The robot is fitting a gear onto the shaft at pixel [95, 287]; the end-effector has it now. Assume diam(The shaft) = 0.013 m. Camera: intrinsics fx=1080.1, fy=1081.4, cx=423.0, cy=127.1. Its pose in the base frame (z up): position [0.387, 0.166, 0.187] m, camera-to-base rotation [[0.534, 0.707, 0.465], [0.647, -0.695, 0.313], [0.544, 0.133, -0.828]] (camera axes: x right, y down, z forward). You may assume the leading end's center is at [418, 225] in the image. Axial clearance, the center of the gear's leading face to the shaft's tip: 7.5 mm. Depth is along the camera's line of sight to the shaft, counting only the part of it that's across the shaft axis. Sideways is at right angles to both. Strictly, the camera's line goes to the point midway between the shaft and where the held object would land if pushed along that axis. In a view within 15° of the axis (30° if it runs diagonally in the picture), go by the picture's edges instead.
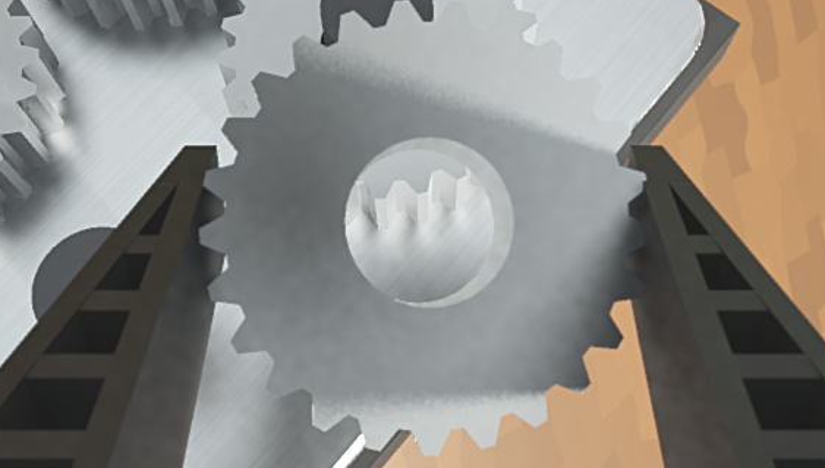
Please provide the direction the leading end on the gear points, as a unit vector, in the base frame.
[0.49, 0.16, -0.86]

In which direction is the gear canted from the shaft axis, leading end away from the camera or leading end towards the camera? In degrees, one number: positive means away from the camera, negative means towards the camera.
+18

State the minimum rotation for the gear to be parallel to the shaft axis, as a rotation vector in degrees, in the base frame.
[-7, -16, -7]

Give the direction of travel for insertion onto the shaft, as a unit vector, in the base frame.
[0.71, 0.00, -0.70]
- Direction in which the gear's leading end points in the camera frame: [-0.10, 0.12, 0.99]
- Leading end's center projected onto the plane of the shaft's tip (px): [418, 249]
